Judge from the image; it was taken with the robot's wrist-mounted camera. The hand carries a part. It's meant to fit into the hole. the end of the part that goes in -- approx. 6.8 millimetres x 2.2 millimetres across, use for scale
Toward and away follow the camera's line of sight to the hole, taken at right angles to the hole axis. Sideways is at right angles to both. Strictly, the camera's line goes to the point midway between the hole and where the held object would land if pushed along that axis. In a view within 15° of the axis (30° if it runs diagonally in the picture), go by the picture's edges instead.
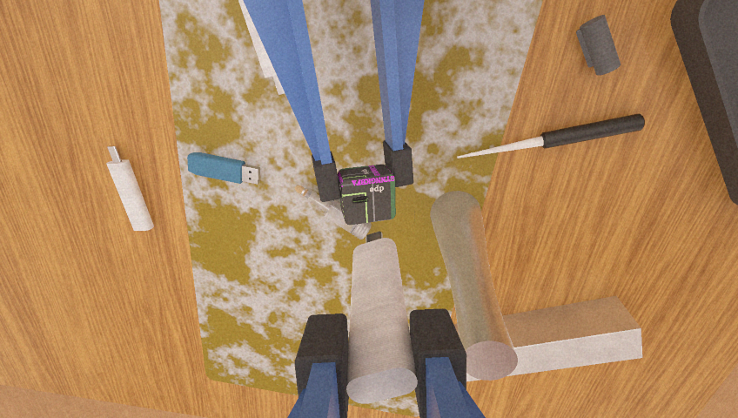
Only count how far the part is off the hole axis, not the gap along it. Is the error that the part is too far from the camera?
Yes

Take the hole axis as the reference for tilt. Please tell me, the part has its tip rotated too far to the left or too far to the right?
Too far to the right.

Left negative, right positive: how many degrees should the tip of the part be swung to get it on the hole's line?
-10°

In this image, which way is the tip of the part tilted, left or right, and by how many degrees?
Right, 10 degrees

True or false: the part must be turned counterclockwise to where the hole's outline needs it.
False

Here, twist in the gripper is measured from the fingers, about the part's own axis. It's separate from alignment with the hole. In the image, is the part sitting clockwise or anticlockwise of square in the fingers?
anticlockwise
